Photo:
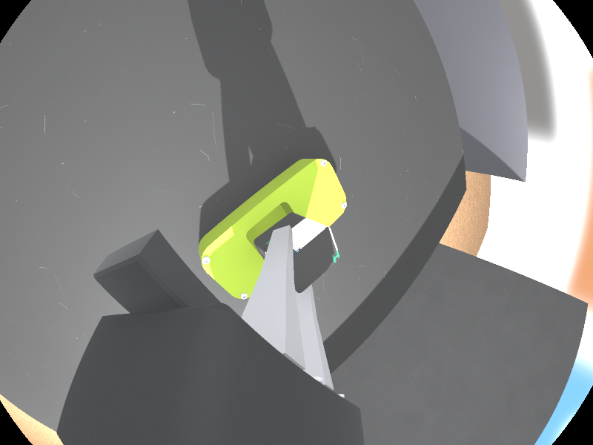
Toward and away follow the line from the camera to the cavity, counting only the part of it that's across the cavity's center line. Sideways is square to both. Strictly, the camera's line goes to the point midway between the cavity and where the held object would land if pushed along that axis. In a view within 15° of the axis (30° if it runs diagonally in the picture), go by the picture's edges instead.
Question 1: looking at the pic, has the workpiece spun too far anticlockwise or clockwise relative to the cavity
clockwise

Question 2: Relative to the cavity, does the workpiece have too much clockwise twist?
Yes.

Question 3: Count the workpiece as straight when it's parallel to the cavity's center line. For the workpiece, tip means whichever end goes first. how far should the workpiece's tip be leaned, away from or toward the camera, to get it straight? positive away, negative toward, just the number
+4°

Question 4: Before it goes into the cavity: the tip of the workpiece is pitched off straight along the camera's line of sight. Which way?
Toward the lens

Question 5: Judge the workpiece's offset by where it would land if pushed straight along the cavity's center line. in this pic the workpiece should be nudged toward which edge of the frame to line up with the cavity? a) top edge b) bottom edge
a

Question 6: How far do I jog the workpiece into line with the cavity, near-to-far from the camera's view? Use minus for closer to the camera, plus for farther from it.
-2.6 mm

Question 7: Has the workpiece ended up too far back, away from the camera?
Yes
